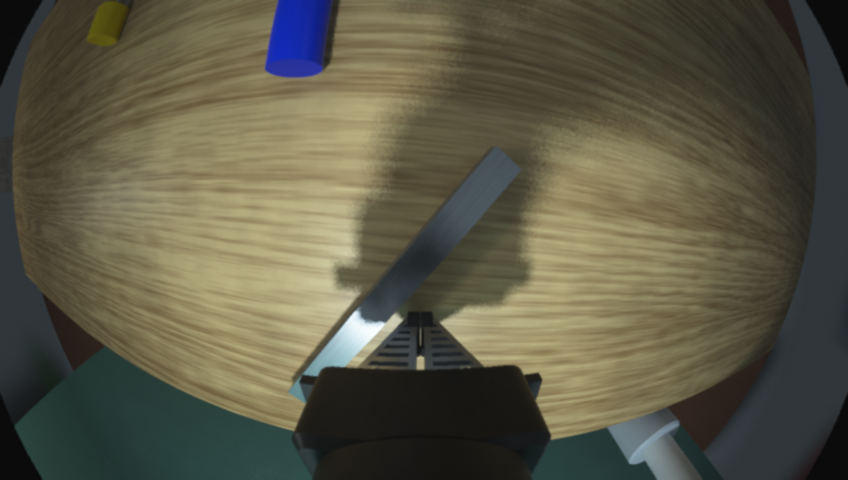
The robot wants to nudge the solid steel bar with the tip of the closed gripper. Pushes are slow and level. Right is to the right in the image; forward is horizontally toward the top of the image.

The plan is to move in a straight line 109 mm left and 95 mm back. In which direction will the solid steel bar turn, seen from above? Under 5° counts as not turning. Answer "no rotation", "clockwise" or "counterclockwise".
no rotation
